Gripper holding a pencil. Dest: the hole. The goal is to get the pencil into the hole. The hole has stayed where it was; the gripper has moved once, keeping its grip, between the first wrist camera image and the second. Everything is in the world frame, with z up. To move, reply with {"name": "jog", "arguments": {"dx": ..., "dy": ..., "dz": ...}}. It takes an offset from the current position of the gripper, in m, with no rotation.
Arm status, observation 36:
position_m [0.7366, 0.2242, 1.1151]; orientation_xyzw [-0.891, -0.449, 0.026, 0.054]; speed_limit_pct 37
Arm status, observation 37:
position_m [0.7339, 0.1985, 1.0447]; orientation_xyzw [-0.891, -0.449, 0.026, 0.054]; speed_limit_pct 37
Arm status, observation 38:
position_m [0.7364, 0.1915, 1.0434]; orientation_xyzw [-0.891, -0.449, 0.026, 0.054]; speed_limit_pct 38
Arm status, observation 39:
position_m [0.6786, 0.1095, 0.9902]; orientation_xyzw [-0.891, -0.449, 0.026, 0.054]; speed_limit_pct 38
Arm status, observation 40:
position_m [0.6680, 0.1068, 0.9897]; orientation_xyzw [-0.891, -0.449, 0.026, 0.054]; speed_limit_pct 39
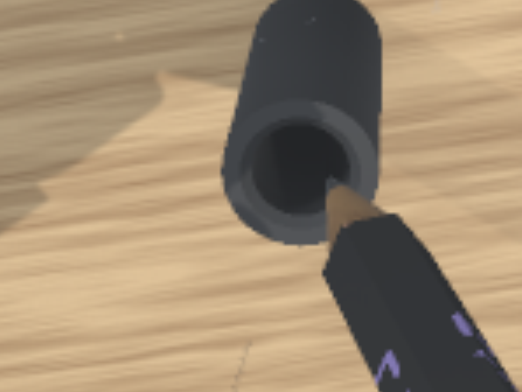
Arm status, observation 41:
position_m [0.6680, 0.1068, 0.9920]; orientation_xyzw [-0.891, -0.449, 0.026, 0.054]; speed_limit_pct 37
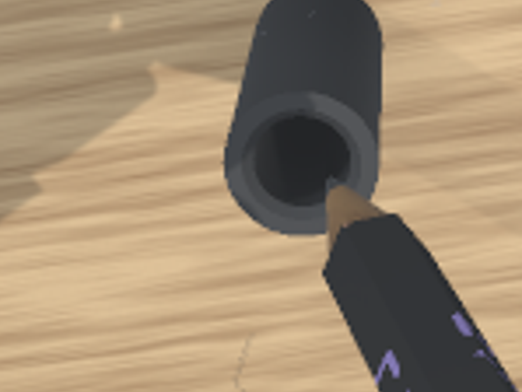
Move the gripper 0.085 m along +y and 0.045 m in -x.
{"name": "jog", "arguments": {"dx": -0.0450, "dy": 0.0850, "dz": 0.0000}}
